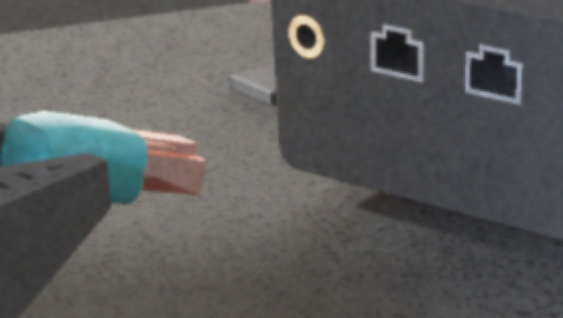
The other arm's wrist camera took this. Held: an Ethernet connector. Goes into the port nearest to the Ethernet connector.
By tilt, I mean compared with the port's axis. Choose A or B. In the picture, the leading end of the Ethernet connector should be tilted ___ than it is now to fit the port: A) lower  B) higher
B
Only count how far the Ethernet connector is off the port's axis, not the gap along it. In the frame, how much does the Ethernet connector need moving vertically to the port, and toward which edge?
4.2 mm, toward the top edge
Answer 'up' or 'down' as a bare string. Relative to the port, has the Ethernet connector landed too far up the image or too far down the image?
down
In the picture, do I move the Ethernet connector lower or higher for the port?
Move it higher in the picture.
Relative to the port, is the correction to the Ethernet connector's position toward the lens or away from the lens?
Away from the lens
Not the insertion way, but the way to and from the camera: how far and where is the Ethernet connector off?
2.3 mm too close to the camera
